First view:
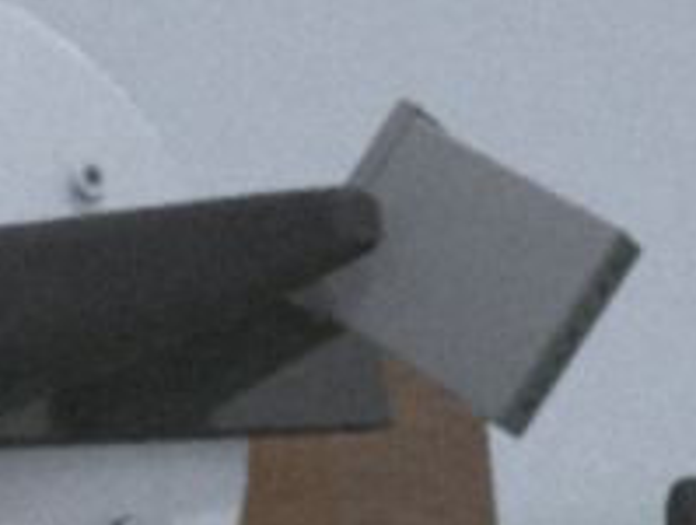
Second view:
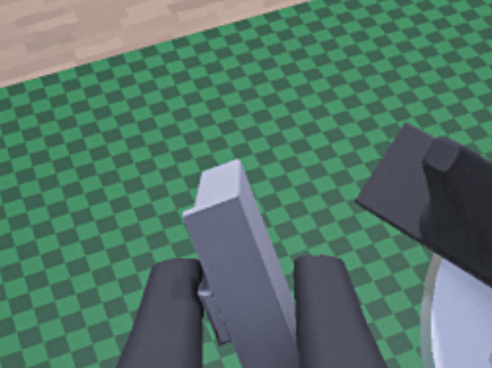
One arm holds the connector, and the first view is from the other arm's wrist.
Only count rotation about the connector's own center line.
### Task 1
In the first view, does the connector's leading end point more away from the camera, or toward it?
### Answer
Toward
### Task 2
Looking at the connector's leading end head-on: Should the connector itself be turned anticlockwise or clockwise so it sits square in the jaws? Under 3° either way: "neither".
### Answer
Anticlockwise
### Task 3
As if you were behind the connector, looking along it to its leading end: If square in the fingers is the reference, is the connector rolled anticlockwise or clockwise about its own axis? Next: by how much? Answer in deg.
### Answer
Anticlockwise, 19.4°
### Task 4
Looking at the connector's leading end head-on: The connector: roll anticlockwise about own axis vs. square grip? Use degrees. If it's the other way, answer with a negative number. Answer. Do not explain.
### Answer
-19.4
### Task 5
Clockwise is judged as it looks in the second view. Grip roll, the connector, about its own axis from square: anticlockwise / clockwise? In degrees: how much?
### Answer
Anticlockwise, 19.4°
